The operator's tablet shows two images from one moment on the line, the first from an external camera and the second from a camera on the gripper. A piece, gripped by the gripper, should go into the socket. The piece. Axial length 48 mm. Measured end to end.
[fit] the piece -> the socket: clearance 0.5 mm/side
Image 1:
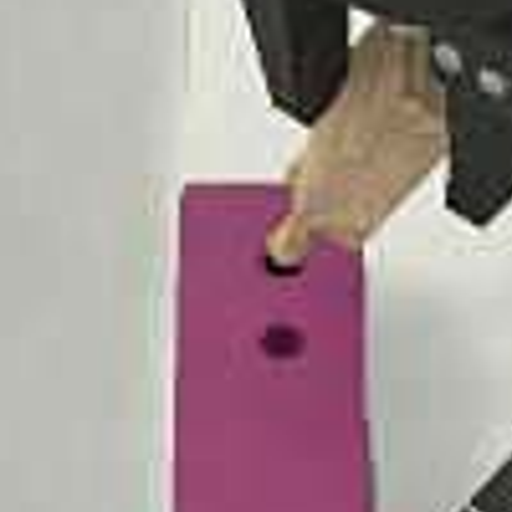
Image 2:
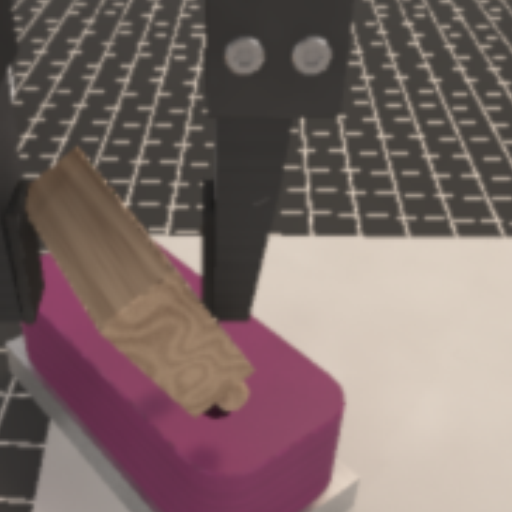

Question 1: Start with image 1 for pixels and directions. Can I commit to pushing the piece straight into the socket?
Not yet. Swing the piece's back end 31.5° left, pivoting on its bottom. Roll it 10.5° counterclockwise, as seen from its back end. Shift the piece 1.6 mm left and 8.4 mm closer to the camera. Then slide it straight in.

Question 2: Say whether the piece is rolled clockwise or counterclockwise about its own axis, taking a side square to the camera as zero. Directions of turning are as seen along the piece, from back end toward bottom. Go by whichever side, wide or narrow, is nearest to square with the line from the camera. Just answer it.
counterclockwise

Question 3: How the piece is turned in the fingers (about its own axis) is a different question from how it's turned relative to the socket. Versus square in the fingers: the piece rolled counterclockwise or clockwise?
counterclockwise
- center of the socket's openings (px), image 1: (283, 298)
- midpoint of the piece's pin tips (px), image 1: (290, 217)
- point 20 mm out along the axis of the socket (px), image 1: (281, 222)
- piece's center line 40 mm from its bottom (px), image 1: (418, 76)
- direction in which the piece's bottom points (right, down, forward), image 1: [-0.55, 0.58, 0.60]
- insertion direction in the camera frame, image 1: [-0.04, 0.66, 0.75]
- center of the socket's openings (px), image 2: (190, 380)
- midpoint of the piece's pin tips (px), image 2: (210, 364)
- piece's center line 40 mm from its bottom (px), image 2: (113, 258)
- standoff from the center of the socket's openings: 11.3 mm
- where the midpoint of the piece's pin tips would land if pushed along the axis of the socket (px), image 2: (209, 405)
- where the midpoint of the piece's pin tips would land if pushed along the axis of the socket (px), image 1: (291, 260)
